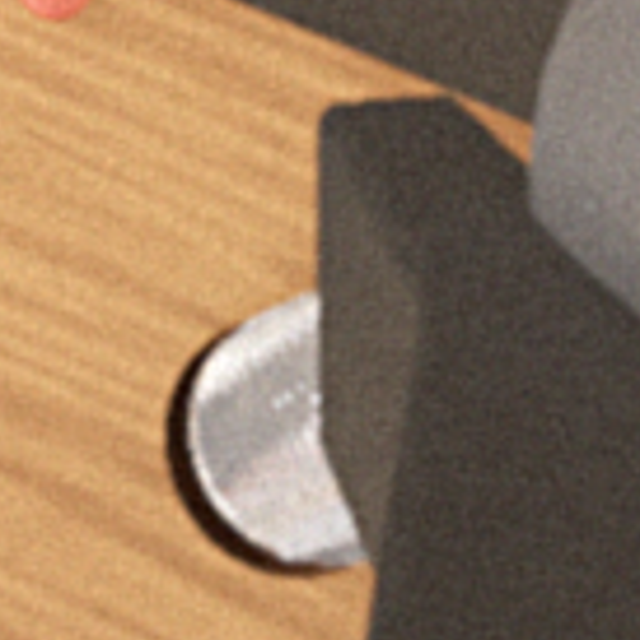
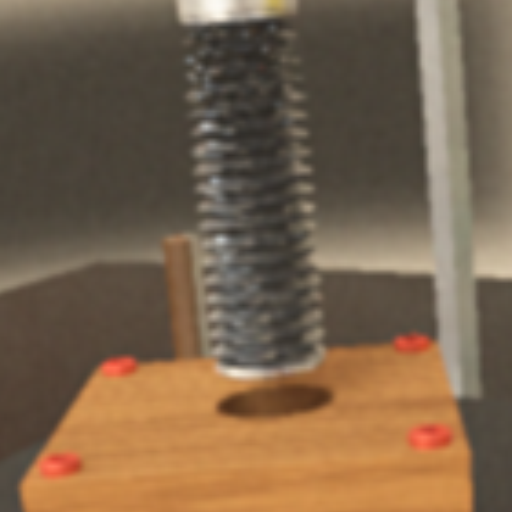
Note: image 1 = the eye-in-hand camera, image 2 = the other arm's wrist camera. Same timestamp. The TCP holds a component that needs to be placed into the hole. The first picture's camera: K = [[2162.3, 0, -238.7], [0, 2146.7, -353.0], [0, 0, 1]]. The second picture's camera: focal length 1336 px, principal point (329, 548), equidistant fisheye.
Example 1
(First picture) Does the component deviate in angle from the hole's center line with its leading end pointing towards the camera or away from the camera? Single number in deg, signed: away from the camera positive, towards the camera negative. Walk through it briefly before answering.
If it were straight, the component would be seen about 16° from end-on
It's seen about 16° from end-on
Its rear end leans 16 - 16 = 0°
Answer: 0
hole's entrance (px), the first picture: (286, 445)
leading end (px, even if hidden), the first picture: (304, 434)
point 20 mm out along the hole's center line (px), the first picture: (353, 430)
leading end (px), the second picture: (270, 366)
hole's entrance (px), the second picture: (274, 401)
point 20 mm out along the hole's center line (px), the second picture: (264, 290)
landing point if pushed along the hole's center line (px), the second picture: (273, 400)
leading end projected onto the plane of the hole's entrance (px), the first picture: (285, 439)
